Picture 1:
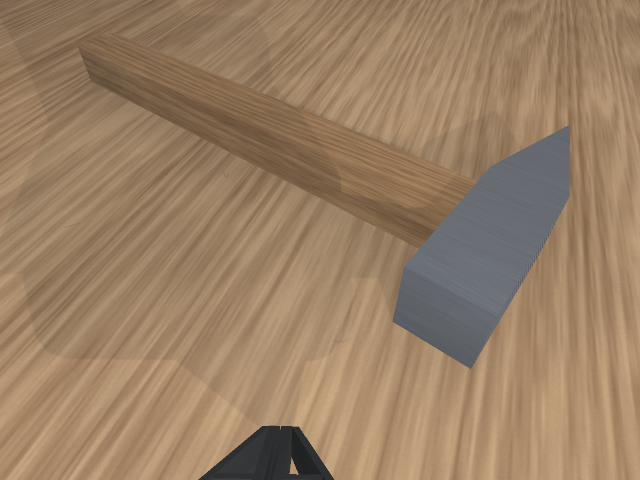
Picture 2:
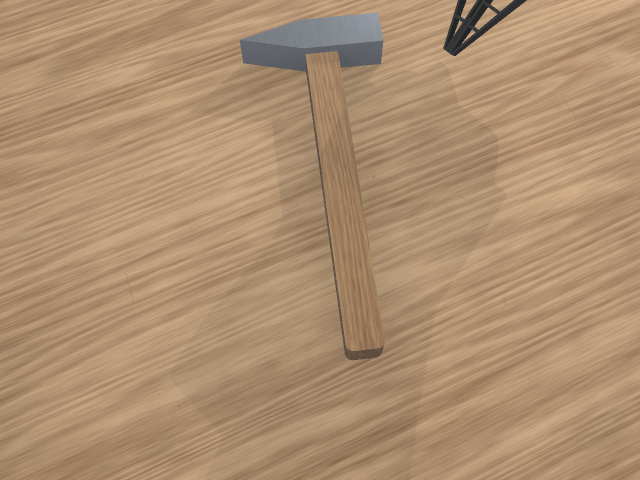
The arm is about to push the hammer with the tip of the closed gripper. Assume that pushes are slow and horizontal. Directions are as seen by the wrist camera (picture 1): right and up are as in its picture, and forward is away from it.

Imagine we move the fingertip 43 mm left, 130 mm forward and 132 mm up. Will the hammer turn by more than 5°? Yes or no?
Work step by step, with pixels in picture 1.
The push goes from (280, 441) to (222, 85).
In picture 1, it goes mostly up.
The center of mass is at (453, 217). Projected to the push's height, it's at (450, 228).
The push's line passes left of the center of mass.
Pushing up, left of the center of mass, turns it clockwise.
Answer: Yes

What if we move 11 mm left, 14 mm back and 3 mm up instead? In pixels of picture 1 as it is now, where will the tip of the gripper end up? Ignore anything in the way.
(223, 456)
